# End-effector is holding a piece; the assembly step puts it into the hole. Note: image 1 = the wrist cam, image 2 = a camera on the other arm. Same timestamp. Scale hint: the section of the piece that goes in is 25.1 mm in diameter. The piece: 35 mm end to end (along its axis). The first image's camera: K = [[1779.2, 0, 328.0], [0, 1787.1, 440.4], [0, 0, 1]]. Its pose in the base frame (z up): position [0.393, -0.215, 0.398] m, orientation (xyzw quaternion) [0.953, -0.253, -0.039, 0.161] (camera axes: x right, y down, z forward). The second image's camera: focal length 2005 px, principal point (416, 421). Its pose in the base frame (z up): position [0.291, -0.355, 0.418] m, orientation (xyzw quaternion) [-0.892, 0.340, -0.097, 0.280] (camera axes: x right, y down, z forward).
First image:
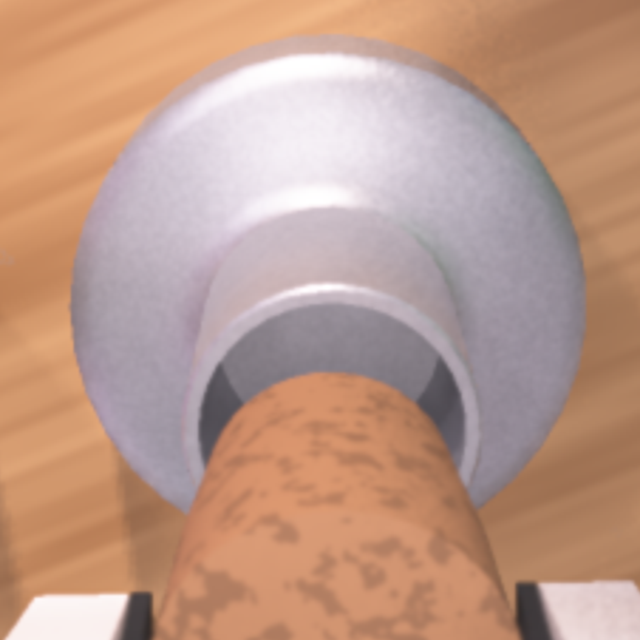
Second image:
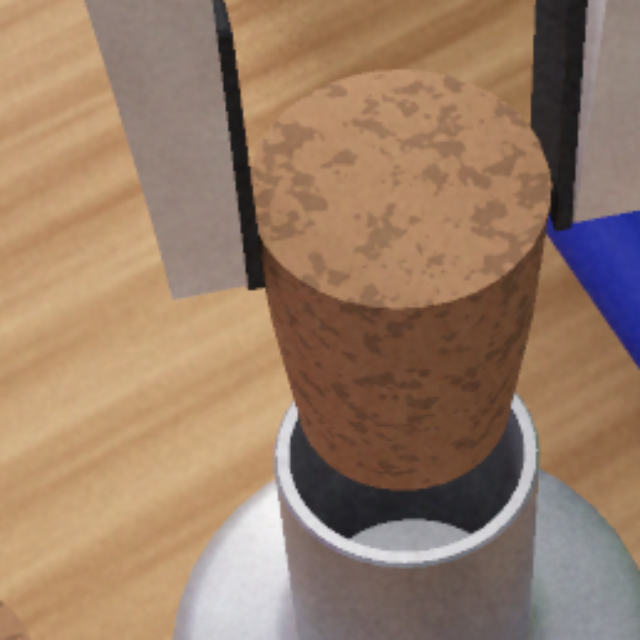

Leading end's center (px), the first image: (330, 489)
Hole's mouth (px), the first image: (332, 433)
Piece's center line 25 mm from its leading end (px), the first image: (334, 620)
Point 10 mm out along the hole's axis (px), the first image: (333, 470)
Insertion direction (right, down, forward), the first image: [-0.01, -0.33, 0.95]
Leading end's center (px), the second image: (403, 397)
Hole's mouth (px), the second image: (406, 450)
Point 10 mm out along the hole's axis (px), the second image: (404, 396)
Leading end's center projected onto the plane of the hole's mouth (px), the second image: (406, 460)
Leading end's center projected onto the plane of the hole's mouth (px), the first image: (329, 445)
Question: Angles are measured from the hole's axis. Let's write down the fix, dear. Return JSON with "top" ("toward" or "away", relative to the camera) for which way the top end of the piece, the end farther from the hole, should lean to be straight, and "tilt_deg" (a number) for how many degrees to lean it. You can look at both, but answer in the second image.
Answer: {"top": "away", "tilt_deg": 3}
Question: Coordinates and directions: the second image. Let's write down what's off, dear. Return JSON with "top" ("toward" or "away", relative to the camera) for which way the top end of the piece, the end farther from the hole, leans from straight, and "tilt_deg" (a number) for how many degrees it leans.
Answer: {"top": "toward", "tilt_deg": 3}
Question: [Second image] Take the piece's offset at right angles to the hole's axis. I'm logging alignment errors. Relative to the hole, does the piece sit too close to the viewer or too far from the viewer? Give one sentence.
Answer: It sits too close to the viewer.
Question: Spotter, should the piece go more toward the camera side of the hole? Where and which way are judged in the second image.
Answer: No
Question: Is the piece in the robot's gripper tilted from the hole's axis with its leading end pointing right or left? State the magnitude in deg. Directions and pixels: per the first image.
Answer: 0°
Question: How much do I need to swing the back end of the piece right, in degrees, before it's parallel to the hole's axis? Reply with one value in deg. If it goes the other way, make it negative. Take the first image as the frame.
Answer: 0
